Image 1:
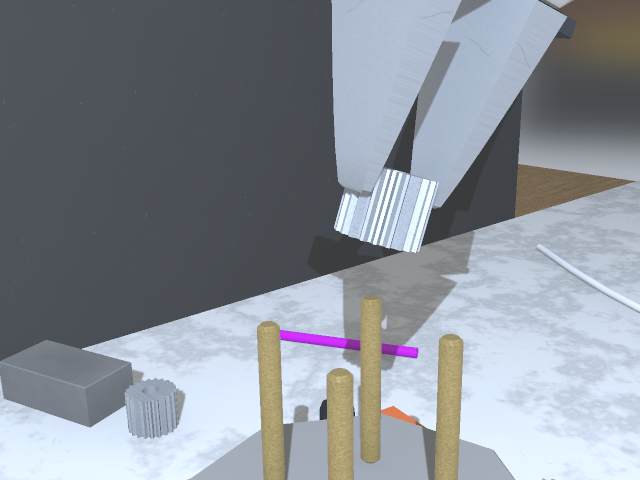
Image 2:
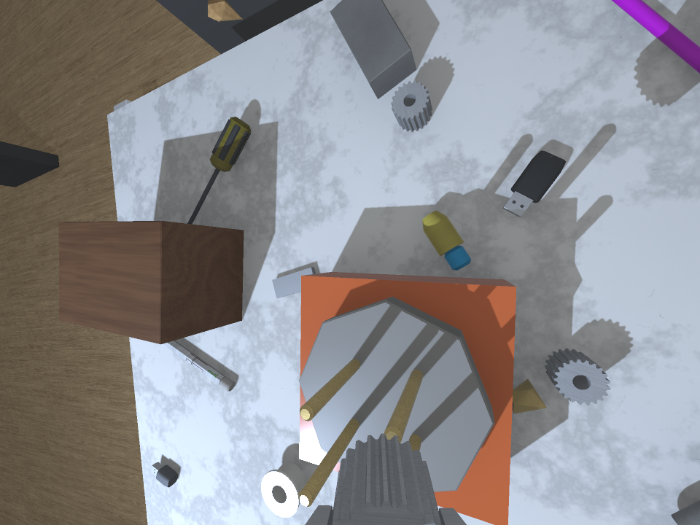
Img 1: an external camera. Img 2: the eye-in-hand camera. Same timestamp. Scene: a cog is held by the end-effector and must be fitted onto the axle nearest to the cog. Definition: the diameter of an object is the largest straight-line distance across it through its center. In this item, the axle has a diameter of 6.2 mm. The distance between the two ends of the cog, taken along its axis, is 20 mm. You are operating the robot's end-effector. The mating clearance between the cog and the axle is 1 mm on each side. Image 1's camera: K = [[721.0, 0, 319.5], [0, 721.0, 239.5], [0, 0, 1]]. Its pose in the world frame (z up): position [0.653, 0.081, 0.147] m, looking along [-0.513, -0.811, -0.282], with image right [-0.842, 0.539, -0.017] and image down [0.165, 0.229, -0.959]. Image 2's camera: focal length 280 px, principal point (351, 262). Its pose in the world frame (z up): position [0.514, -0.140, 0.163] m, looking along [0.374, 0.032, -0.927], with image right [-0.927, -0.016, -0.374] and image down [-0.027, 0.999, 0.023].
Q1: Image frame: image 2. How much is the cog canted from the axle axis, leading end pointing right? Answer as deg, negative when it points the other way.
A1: -17
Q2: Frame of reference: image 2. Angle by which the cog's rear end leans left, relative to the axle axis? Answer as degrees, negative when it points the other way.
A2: -17
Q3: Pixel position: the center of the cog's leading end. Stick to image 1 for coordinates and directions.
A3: (376, 239)
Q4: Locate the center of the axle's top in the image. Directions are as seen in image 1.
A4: (371, 297)
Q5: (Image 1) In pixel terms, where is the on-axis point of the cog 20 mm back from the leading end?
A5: (395, 172)
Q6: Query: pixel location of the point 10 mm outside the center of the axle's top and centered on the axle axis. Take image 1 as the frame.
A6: (371, 265)
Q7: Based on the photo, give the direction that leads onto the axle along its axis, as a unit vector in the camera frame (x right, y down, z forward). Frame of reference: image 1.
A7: [0.02, 0.96, 0.28]
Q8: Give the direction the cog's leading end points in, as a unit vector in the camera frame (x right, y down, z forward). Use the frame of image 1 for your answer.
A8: [-0.26, 0.96, 0.14]
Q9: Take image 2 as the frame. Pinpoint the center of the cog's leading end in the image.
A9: (383, 477)
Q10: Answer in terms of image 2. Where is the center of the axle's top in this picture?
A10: (392, 437)
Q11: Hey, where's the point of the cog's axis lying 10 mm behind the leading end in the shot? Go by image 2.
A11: (385, 510)
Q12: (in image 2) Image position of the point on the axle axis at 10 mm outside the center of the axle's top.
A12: (384, 457)
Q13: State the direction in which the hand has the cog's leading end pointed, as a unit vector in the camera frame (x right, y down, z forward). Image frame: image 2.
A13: [0.07, -0.06, 1.00]
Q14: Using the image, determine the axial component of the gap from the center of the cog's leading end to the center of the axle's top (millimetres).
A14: 17.5 mm
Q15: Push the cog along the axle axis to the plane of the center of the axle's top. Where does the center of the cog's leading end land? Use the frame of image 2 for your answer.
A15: (397, 439)
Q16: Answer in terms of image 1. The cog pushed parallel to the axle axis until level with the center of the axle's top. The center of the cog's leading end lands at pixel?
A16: (376, 296)
